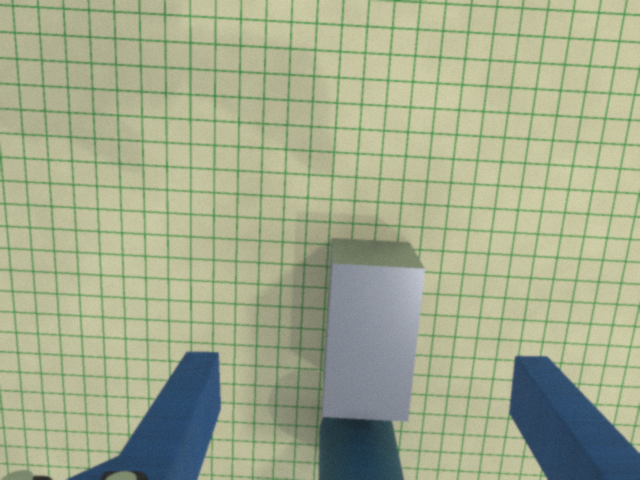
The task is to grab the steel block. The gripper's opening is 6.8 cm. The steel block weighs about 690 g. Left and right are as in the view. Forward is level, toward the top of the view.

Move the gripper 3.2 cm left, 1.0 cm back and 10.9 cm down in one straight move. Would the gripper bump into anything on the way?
Yes.
